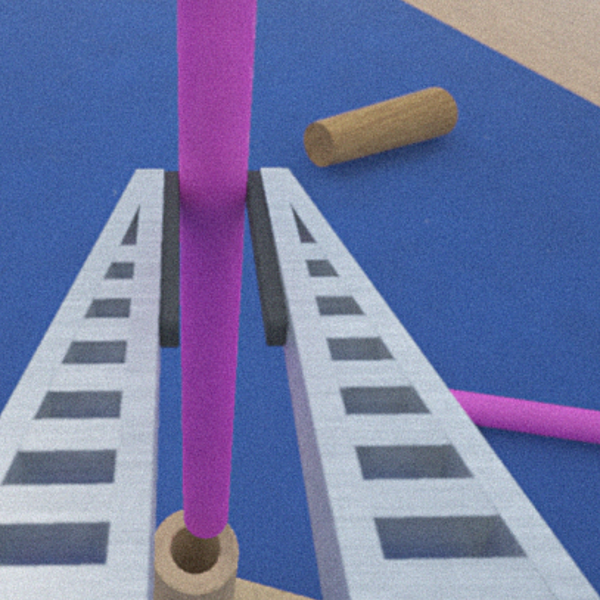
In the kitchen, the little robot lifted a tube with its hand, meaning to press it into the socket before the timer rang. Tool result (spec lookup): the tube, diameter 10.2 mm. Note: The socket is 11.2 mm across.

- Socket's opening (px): (195, 547)
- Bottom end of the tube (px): (205, 515)
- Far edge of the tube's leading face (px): (206, 494)
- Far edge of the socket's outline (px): (196, 524)
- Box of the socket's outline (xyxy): [170, 524, 219, 573]
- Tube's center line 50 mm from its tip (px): (208, 371)
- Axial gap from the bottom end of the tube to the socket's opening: 0.0028 m
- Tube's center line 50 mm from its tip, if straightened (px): (215, 354)
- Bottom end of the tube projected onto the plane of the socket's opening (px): (205, 523)
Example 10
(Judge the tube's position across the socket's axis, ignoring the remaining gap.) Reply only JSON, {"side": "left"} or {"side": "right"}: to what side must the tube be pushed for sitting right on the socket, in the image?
{"side": "left"}
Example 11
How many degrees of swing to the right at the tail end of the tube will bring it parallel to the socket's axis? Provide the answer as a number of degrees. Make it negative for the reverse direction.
1
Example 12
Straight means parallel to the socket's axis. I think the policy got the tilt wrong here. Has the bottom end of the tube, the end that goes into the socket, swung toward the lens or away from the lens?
away
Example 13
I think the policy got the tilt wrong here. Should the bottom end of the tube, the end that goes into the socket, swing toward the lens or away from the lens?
toward
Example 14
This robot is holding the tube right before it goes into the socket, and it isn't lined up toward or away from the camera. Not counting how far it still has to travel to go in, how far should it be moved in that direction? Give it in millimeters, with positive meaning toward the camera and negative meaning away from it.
+6.0 mm
